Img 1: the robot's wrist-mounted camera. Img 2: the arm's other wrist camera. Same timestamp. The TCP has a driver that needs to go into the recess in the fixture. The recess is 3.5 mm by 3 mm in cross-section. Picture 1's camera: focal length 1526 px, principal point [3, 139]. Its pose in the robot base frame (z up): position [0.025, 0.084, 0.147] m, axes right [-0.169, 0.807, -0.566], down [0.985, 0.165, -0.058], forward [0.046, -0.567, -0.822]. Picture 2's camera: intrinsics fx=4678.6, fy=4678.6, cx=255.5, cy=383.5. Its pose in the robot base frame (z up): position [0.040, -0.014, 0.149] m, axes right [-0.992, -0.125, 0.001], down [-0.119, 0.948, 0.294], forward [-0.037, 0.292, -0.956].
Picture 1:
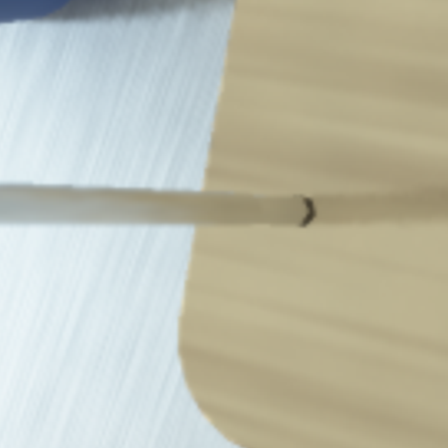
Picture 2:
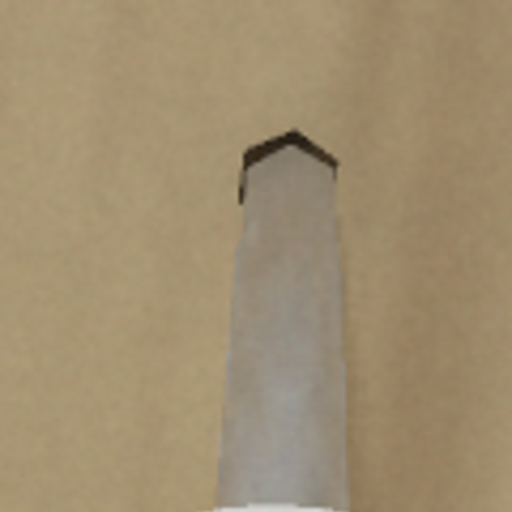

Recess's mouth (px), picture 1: [300, 211]
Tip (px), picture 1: [294, 210]
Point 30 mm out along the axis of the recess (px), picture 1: [153, 204]
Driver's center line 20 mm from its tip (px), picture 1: [191, 208]
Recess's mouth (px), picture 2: [288, 181]
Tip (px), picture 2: [290, 192]
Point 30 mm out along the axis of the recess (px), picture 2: [296, 477]
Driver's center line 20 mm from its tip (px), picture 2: [285, 341]
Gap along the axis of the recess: 1.3 mm
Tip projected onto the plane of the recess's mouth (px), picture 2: [289, 182]
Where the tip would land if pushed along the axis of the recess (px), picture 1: [300, 210]

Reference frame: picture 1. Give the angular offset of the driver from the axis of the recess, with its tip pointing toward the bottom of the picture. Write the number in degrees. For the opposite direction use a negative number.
-1

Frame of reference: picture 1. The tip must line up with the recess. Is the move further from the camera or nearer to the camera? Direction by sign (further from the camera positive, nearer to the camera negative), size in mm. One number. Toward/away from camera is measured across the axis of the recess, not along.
0.0

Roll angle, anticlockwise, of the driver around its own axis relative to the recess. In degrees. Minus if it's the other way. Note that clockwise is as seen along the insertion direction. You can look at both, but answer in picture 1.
7

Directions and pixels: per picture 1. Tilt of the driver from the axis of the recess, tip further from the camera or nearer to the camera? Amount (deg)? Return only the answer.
3° nearer

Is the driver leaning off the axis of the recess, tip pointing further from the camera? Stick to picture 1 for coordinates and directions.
No
